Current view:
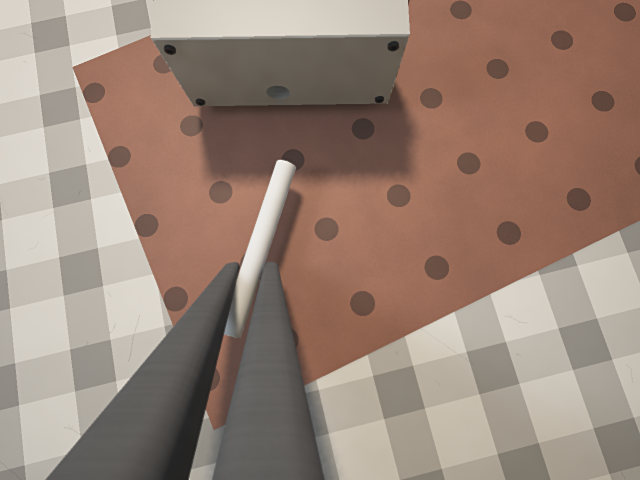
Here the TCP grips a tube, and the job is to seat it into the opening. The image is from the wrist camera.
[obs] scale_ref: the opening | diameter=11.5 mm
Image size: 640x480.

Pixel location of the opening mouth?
x=278, y=92
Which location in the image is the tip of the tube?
x=286, y=164
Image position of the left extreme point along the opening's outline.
x=266, y=92
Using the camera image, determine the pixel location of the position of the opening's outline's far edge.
x=278, y=98
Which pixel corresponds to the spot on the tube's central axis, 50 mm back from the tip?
x=253, y=264
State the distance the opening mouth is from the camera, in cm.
20.3 cm
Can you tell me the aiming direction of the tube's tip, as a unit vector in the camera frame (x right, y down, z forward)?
[0.29, -0.94, 0.18]
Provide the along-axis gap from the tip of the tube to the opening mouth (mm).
36 mm
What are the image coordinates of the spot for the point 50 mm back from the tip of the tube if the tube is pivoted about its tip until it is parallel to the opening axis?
x=285, y=268
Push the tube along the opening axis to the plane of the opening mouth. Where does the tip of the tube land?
x=286, y=97
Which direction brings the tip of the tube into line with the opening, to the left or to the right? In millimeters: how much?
left, 4 mm
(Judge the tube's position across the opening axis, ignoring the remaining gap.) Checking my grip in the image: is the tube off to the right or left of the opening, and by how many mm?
Right, 4 mm
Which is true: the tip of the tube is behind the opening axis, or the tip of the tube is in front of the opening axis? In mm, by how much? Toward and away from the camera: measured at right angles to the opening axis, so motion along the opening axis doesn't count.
behind, 4 mm
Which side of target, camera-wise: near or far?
Far.
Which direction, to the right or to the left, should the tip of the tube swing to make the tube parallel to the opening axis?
left
